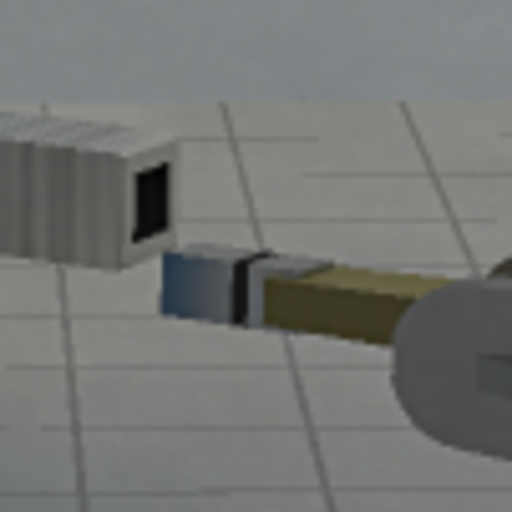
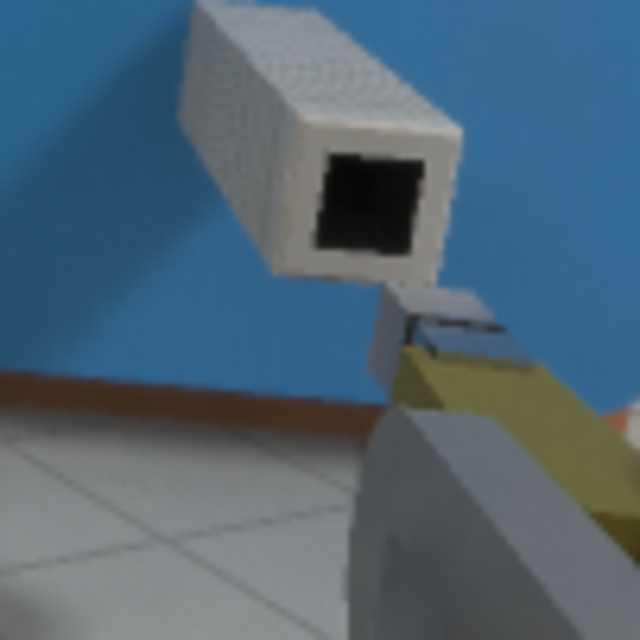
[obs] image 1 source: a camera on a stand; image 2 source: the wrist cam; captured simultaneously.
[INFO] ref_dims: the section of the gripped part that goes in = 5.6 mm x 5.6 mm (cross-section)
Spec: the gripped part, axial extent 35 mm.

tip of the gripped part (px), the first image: (176, 278)
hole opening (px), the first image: (151, 202)
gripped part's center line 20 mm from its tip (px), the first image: (381, 307)
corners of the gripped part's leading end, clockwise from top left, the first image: (161, 251), (194, 241), (191, 304), (159, 315)
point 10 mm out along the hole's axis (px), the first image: (253, 216)
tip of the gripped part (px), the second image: (417, 328)
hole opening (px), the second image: (368, 205)
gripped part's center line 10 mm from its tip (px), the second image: (459, 381)
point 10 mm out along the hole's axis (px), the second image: (407, 248)
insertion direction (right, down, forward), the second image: [0.01, -0.29, 0.96]
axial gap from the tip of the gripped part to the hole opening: 0.1 mm
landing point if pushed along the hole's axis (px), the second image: (416, 327)
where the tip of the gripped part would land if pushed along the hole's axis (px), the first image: (175, 278)
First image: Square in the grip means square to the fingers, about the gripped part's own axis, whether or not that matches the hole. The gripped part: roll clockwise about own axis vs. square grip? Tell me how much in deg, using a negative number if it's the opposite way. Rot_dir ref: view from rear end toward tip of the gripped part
2
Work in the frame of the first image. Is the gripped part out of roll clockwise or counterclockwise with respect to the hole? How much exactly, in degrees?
clockwise, 2°
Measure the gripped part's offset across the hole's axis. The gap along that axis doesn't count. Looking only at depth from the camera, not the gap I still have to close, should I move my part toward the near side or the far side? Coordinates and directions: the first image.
Toward the near side.
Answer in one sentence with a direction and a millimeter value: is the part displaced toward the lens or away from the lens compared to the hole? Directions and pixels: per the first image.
It is displaced 6.0 mm away from the lens.
